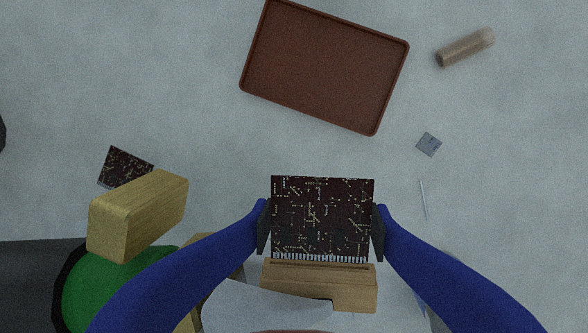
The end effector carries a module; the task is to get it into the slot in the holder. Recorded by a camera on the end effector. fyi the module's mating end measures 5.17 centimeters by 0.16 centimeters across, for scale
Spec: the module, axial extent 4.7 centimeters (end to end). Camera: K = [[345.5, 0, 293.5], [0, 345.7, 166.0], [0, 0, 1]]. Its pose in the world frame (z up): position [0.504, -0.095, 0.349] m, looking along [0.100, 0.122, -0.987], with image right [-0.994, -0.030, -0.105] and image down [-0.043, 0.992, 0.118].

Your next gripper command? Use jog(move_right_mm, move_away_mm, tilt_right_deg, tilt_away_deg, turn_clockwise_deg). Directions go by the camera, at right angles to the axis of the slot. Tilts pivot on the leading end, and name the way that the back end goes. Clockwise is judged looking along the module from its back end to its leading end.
jog(0.0, 0.0, 0, 0, 0)
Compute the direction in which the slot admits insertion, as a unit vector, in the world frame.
[0.00, 0.99, -0.14]
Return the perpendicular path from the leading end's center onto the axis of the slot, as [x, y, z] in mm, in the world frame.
[0.0, 0.0, 0.0]
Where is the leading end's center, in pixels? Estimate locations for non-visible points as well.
(318, 260)
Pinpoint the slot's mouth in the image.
(318, 264)
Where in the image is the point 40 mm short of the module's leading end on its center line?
(321, 189)
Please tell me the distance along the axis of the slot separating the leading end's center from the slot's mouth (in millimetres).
3 mm
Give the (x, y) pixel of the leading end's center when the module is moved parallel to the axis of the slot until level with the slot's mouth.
(318, 264)
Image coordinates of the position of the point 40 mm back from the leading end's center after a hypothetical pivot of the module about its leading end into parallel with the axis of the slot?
(321, 189)
